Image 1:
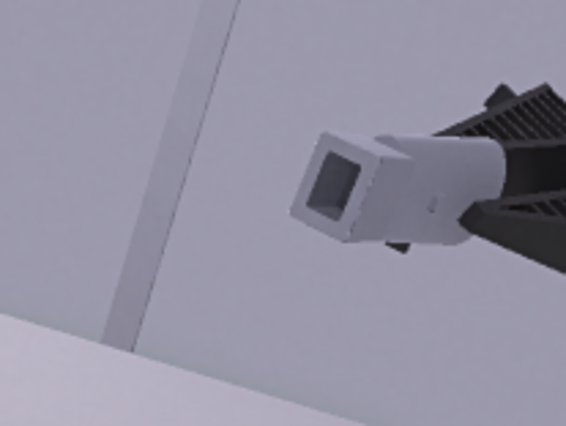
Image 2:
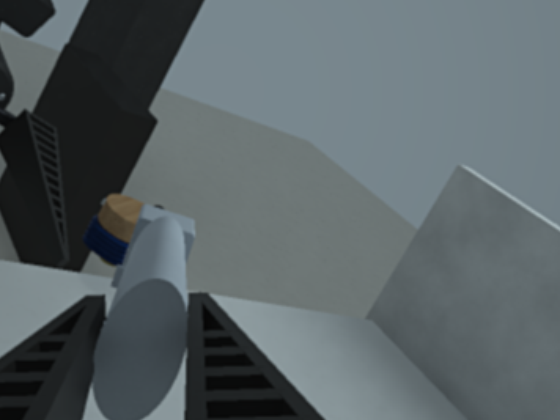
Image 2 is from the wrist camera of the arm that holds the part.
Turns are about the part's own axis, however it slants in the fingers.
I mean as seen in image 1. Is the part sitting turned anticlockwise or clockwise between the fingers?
anticlockwise
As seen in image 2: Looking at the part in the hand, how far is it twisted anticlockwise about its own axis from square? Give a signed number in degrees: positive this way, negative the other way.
-19
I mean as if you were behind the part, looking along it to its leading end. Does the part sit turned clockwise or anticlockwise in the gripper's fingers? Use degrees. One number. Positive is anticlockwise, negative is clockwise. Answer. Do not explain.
-19
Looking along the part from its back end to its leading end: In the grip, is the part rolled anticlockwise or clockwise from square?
clockwise
